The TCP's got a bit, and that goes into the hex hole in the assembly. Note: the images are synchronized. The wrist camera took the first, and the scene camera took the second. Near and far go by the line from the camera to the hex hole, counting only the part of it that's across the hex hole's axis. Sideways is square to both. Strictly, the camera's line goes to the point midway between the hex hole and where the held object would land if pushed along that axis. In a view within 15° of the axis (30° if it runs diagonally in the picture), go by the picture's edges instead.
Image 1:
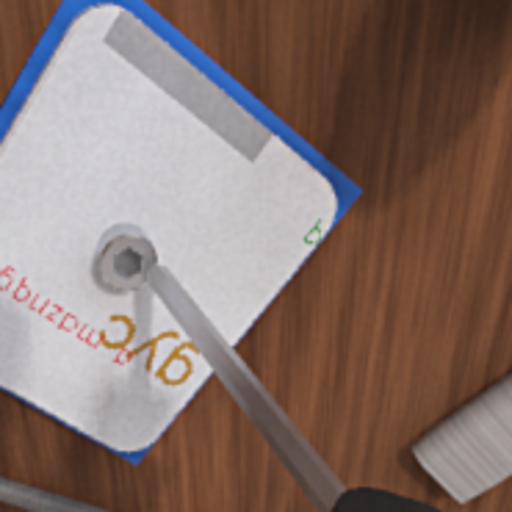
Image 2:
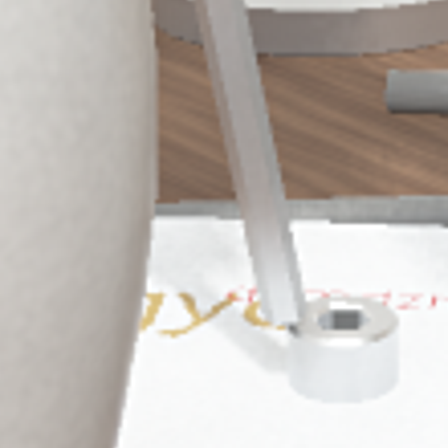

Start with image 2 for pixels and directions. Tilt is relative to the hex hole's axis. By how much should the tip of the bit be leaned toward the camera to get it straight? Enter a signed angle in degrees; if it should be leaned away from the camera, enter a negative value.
2°
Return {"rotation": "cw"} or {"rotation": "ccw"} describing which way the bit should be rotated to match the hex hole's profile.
{"rotation": "cw"}
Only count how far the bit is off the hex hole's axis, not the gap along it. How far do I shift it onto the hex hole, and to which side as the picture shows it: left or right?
4.3 mm to the right
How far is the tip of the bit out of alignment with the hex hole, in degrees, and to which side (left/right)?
9 degrees, right
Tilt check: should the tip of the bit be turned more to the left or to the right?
left
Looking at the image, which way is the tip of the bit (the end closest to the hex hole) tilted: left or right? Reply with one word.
right
